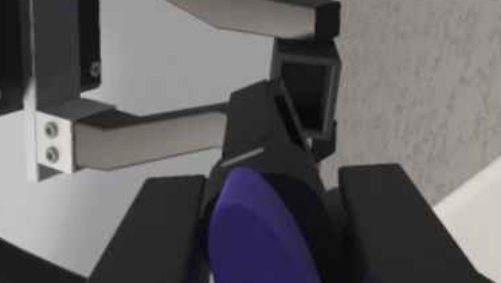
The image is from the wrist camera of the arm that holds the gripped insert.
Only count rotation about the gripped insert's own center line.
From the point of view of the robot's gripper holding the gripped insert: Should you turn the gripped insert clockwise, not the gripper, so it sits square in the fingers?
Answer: yes
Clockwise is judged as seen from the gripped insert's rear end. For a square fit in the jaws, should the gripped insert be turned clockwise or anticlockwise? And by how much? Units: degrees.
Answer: 18 degrees clockwise
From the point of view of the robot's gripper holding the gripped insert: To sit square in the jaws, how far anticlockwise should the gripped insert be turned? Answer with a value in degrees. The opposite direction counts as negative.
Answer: -18
